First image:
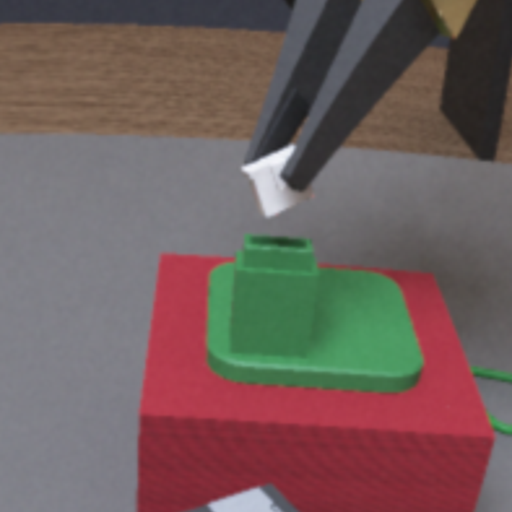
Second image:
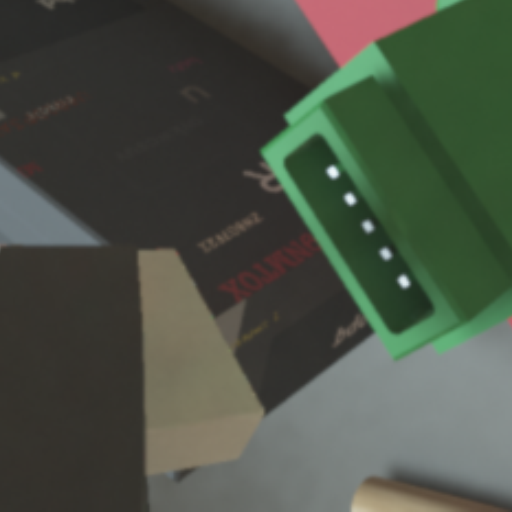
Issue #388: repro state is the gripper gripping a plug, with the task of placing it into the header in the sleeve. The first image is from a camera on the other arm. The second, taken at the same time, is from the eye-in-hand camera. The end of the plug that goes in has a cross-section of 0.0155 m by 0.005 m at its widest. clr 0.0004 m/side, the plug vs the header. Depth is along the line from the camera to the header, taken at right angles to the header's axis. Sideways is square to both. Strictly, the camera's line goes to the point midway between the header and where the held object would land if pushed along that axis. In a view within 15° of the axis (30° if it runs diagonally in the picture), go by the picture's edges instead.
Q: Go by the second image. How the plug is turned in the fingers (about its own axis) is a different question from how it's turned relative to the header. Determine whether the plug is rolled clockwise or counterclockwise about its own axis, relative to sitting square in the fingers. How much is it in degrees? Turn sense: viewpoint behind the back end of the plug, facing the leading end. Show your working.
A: Across its leading end, its midline runs from (164, 269) to (253, 437)
Square in the fingers, that would run from (153, 302) to (267, 402)
So it's rolled about 22° clockwise
=> Clockwise, 22°
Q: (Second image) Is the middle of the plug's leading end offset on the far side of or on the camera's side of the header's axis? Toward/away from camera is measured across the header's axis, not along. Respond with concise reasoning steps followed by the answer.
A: The second image: leading end at (206, 348), header at (356, 233)
The first image: leading end at (287, 205), header at (278, 242)
Let g be the gap along the axis, d the offset away from the second image's camera, and s the offset downward in the second image
s ≈ 1.0 mm
In the second image it looks 13.5 mm out along the axis: 0.72 g + 0.69 d = 13.5
In the first image it looks 10.6 mm out along the axis: 0.91 g - 0.4 d + 0.03 s = 10.6
Solving: g = 13.9 mm, d = 5.1 mm
=> Far side
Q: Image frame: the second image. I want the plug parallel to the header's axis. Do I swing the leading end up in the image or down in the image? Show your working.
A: Leading end at (206, 348)
10 mm back along its center line: (82, 363)
If it were straight, that would be at (101, 418)
The difference has a component of 57.0 px up in the image
At about 15.31 px/mm, that's 57.0 / 15.31 = 3.7 mm
Its back end leans asin(3.7 / 10) = 22° that way, so its leading end points down in the image
=> Up
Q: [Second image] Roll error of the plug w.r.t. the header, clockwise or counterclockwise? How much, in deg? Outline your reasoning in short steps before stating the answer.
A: Across its leading end, its midline runs from (164, 269) to (253, 437)
Matched to the header, that would run from (182, 246) to (232, 459)
So it's rolled about 23° counterclockwise
=> Counterclockwise, 23°
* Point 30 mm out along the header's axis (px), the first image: (288, 144)
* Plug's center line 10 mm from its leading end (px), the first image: (277, 172)
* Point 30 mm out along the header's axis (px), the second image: (53, 431)
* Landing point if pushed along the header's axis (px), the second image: (325, 269)
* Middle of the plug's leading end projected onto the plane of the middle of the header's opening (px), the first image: (283, 249)
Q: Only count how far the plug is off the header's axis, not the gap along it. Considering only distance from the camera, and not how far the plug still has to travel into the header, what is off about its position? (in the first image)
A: It is too close to the camera
